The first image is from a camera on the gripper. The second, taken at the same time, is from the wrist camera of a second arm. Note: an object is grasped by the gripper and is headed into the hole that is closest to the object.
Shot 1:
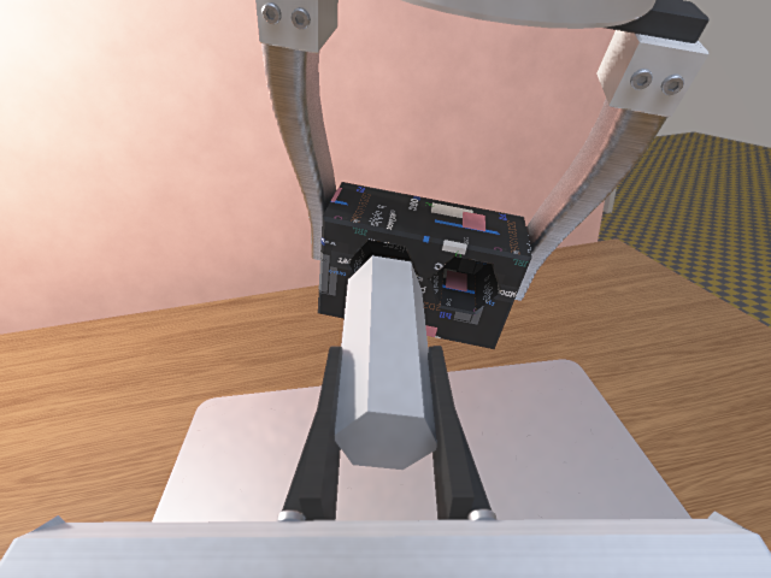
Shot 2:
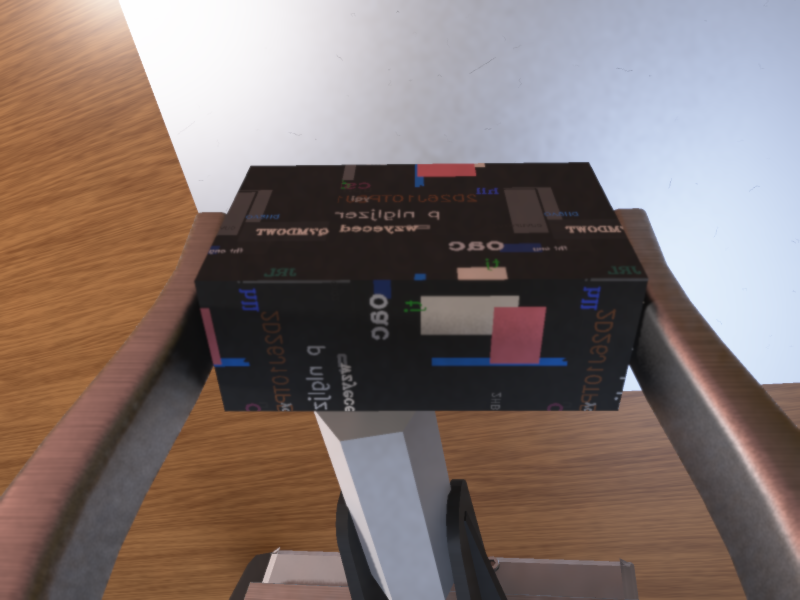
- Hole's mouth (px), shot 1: (382, 270)
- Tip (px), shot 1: (385, 285)
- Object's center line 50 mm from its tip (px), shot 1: (386, 398)
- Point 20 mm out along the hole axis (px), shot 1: (373, 303)
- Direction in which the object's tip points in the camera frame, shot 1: [0.00, -0.62, 0.79]
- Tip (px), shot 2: (371, 398)
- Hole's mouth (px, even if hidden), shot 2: (356, 357)
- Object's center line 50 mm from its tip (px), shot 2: (409, 535)
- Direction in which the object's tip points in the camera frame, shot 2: [-0.18, -0.81, -0.56]
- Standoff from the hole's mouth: 10.6 mm
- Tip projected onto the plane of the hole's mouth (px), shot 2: (368, 362)
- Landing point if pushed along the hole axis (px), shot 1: (389, 268)
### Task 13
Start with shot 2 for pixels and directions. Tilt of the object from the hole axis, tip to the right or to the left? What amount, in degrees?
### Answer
Left, 9°
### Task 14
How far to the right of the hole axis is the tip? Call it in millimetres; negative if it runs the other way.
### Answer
+2.5
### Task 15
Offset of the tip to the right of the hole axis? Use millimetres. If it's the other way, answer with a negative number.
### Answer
+2.5
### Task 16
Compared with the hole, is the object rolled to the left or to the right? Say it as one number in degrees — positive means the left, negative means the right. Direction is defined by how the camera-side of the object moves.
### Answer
-3
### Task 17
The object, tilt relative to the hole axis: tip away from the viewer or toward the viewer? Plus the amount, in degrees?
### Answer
Away, 1°
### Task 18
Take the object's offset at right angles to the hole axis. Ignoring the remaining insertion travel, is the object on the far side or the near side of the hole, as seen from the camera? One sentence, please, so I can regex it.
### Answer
It is on the near side.
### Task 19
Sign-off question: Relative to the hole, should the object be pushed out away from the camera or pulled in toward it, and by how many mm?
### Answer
Out away from the camera, 1.7 mm
